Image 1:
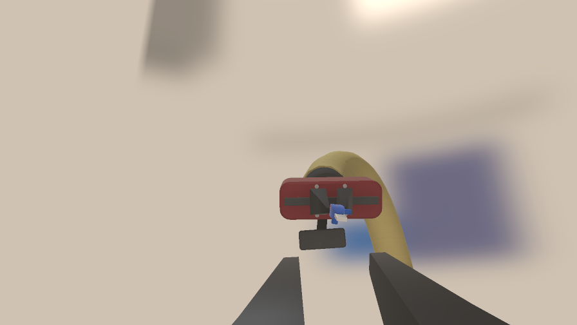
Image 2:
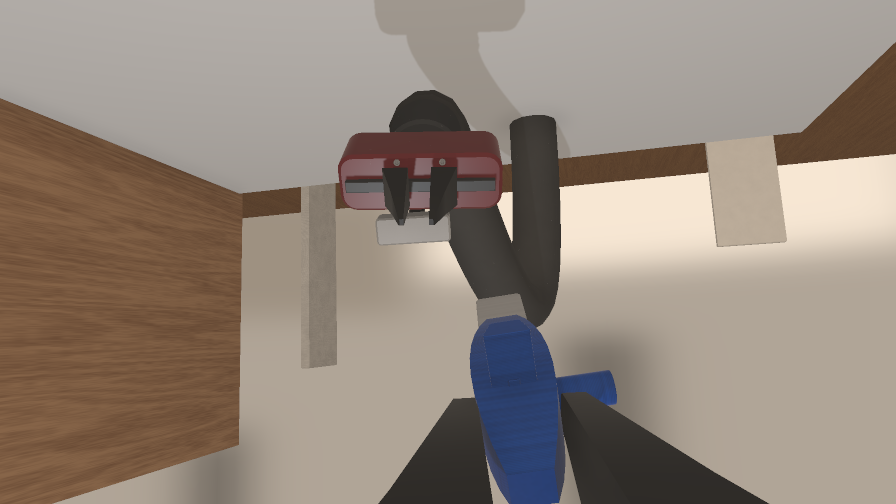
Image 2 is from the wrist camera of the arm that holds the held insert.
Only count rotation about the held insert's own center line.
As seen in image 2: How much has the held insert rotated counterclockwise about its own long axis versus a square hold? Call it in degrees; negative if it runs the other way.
7
